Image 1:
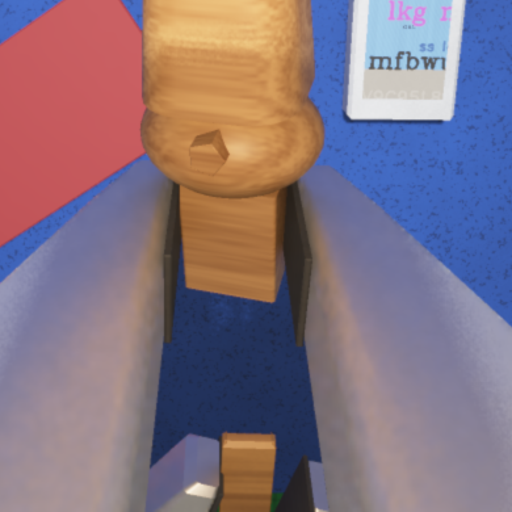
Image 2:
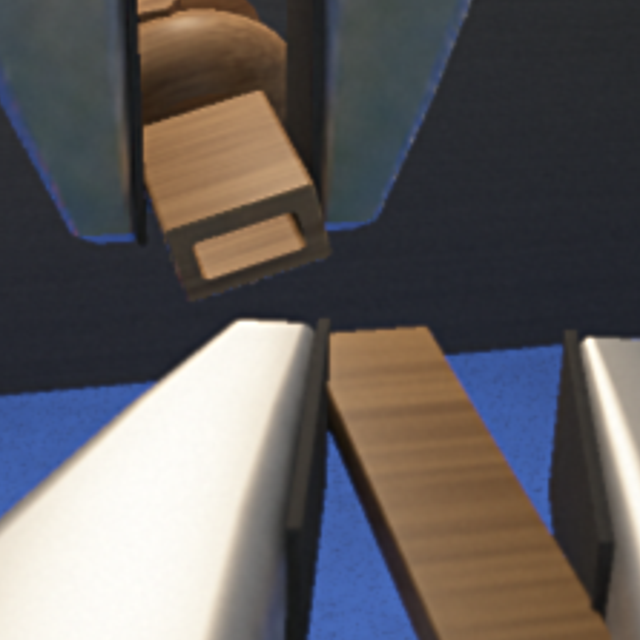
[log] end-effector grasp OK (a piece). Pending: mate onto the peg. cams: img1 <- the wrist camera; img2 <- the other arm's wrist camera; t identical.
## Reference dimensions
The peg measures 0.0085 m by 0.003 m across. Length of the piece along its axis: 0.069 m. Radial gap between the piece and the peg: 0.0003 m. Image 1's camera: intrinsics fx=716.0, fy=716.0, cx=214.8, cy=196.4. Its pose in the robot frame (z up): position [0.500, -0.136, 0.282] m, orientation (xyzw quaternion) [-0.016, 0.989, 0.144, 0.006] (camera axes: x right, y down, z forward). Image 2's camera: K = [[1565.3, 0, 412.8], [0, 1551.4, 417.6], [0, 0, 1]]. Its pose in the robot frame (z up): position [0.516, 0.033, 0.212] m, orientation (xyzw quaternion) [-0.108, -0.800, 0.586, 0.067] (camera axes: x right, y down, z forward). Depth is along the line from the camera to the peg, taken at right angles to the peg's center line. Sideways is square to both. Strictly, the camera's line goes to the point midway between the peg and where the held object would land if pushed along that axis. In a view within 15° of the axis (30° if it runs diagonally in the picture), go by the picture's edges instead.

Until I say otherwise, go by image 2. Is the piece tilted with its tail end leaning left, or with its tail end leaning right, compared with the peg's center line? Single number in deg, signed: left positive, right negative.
0

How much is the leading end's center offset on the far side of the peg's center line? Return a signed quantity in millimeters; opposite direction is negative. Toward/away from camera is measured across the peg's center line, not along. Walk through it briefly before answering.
Image 2: leading end at (250, 245), peg at (363, 346)
Image 1: leading end at (235, 278), peg at (249, 437)
Let g be the gap along the axis, d the offset away from image 2's camera, and s the offset to the right in image 2
s ≈ -4.5 mm
In image 2 it looks 11.8 mm out along the axis: 0.5 g - 0.87 d - 0.04 s = 11.8
In image 1 it looks 21.6 mm out along the axis: 0.68 g + 0.7 d - 0.23 s = 21.6
Solving: g = 27.6 mm, d = 2.5 mm
Answer: 2.5

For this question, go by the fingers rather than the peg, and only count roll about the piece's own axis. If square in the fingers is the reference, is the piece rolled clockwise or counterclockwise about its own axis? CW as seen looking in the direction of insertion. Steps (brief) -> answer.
Across its leading end, its midline runs from (175, 270) to (324, 221)
Square in the fingers, that would run from (172, 252) to (326, 239)
So it's rolled about 15° clockwise
Answer: clockwise

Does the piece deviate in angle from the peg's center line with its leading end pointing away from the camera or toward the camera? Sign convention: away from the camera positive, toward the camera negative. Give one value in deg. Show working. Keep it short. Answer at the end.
Leading end at (250, 245)
50 mm back along its center line: (145, 12)
If it were straight, that would be at (176, 70)
The difference has a component of 67.3 px toward the camera
At about 9.09 px/mm, that's 67.3 / 9.09 = 7.4 mm
Its tail end leans asin(7.4 / 50) = 9° that way, so its leading end points away from the camera
Answer: 9

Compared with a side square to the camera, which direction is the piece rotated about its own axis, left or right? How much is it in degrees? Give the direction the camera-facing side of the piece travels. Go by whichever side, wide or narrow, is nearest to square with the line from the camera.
right, 6°

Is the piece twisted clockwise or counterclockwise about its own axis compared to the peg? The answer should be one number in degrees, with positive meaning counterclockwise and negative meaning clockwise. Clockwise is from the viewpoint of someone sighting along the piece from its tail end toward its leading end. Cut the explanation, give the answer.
-16

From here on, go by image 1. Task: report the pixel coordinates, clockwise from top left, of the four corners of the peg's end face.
(224, 431), (273, 432), (274, 444), (224, 442)

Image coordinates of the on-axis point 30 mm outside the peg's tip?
(259, 282)

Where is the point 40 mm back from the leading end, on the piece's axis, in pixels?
(228, 14)

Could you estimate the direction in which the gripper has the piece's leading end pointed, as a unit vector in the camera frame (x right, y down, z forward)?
[0.04, 0.80, 0.59]

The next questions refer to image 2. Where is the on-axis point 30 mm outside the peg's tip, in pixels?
(283, 189)

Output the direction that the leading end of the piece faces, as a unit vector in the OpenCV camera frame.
[0.30, 0.59, -0.75]

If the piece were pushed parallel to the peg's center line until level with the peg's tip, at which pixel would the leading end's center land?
(316, 401)

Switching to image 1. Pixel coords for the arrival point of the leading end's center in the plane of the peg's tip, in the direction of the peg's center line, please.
(228, 418)

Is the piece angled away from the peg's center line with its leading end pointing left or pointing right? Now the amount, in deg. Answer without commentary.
right, 3°
